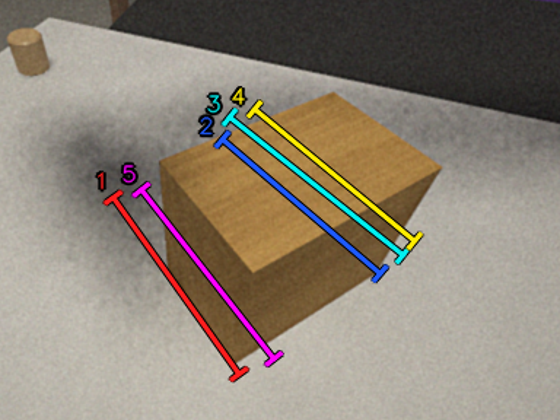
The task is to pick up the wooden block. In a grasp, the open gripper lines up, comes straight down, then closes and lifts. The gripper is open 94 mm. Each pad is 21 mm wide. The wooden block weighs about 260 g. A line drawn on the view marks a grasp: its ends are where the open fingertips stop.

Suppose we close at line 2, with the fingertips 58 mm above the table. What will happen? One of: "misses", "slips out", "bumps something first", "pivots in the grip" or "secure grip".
secure grip
